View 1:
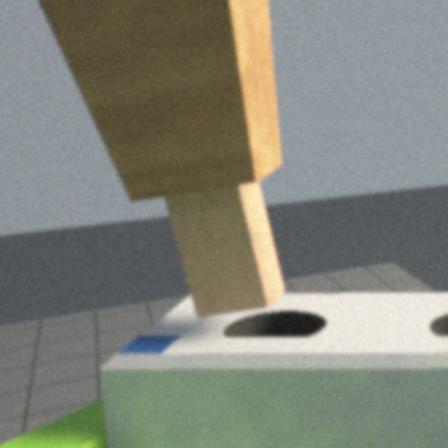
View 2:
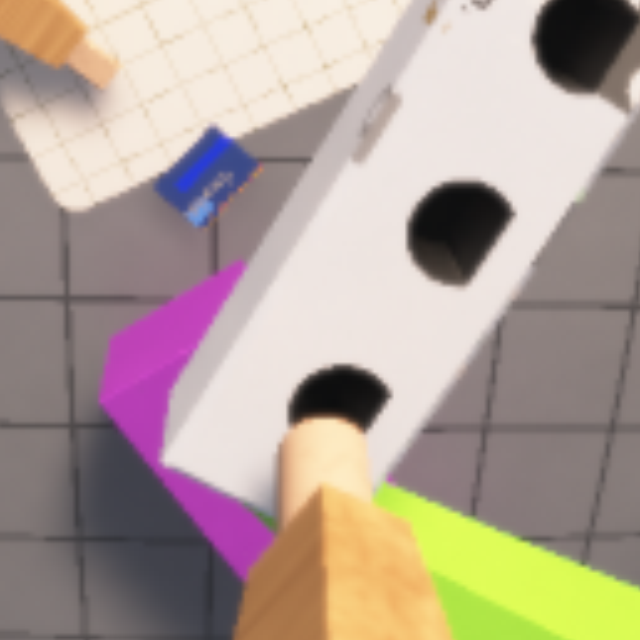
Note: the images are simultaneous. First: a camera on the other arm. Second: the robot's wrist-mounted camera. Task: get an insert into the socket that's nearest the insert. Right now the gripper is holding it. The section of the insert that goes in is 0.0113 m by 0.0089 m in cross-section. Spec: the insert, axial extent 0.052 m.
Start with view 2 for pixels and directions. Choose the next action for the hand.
Tilt the insert's back end 2 deg right and 9 deg closer to the camera, pivoting on its leading end. Shift the insert 2.8 mm right and 3.5 mm closer to the camera. Then guide it straight in.
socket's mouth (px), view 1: (276, 326)
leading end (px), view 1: (241, 303)
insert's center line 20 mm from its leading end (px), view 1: (203, 155)
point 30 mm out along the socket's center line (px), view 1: (262, 96)
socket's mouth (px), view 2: (341, 413)
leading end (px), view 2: (323, 453)
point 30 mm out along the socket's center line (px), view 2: (361, 551)
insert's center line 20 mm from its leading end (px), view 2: (329, 569)
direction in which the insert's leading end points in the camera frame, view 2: [0.04, -0.53, 0.85]
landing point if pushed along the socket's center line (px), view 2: (321, 440)
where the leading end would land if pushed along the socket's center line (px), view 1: (242, 326)

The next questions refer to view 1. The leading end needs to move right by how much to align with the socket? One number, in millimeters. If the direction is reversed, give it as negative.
4.2

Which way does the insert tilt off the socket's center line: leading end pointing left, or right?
right

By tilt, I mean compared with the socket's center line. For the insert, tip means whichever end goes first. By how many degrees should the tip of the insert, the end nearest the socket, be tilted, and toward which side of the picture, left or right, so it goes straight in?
9° to the left
